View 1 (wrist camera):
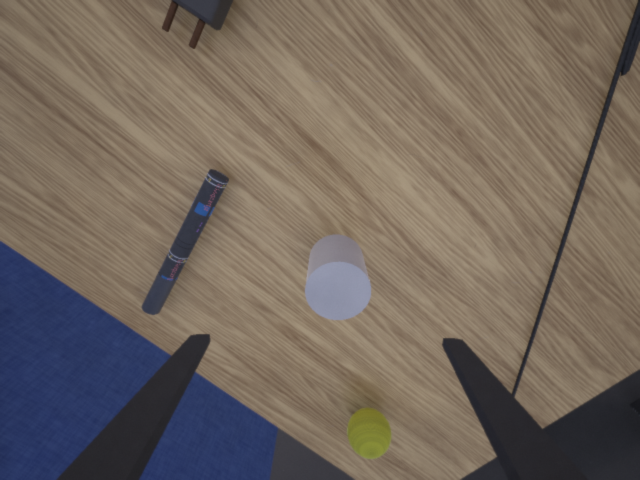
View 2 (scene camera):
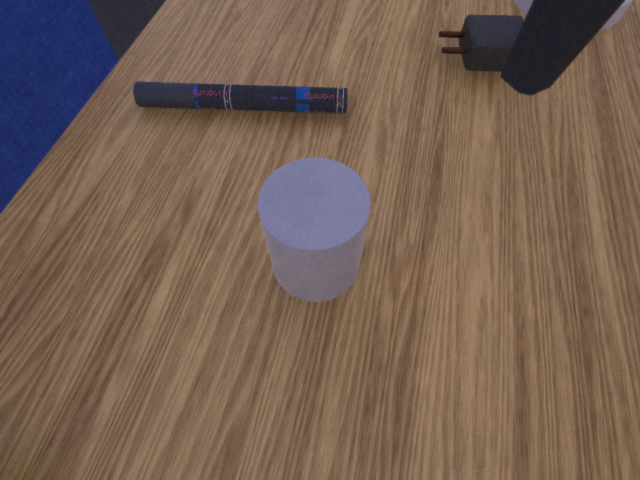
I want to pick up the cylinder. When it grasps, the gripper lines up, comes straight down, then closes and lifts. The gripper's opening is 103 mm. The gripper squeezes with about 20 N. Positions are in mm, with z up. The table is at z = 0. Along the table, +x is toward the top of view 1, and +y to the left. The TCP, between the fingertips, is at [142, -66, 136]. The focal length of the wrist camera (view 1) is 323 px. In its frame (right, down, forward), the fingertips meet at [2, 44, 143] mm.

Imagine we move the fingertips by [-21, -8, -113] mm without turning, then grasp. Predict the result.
It's held firmly, and lifts cleanly.
